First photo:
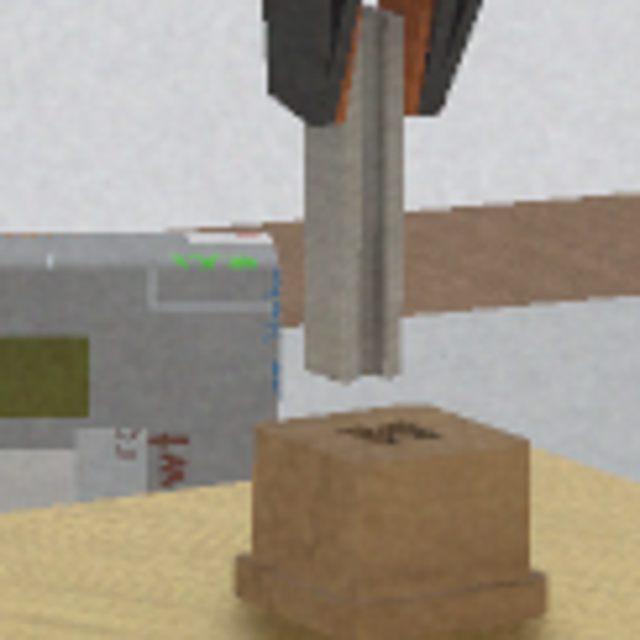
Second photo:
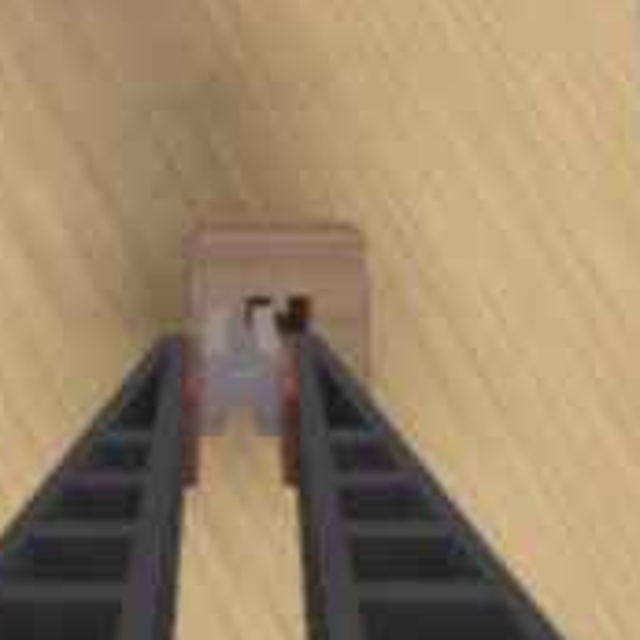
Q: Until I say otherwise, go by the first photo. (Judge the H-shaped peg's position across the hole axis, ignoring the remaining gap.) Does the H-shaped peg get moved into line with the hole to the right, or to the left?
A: right
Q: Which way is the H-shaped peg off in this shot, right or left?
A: It's off to the left.
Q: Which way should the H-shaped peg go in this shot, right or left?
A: It should go right.
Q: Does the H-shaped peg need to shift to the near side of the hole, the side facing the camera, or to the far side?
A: far
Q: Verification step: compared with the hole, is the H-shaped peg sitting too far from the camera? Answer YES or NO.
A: NO
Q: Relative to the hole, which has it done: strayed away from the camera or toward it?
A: toward
